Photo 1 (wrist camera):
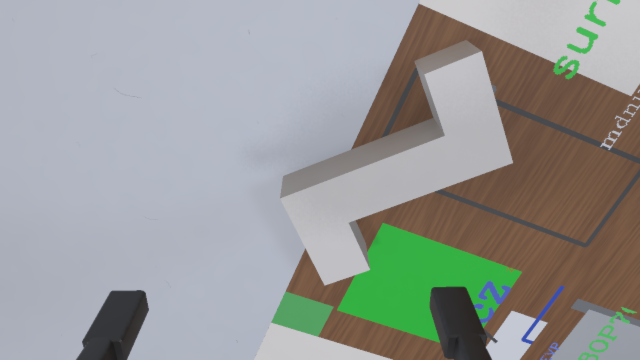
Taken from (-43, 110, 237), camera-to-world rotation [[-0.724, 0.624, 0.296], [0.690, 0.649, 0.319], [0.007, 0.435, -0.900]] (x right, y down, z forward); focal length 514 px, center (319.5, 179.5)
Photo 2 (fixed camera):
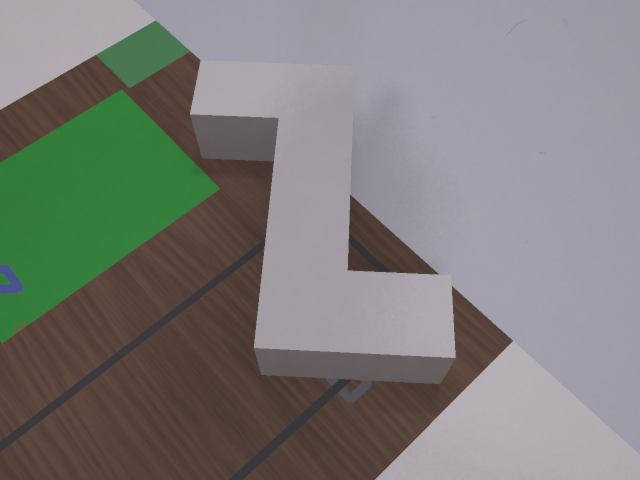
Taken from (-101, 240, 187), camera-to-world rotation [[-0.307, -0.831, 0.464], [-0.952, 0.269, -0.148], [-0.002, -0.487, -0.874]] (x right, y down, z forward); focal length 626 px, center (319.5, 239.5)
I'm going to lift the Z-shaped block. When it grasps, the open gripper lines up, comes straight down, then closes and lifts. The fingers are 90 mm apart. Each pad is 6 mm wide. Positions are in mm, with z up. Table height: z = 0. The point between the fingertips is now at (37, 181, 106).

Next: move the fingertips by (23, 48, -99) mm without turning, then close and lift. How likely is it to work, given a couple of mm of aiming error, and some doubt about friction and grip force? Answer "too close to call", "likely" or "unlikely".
too close to call

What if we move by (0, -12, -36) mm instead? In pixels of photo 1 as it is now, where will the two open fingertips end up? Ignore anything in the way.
(149, 219) and (390, 216)

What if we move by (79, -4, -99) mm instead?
(103, 258) and (271, 256)
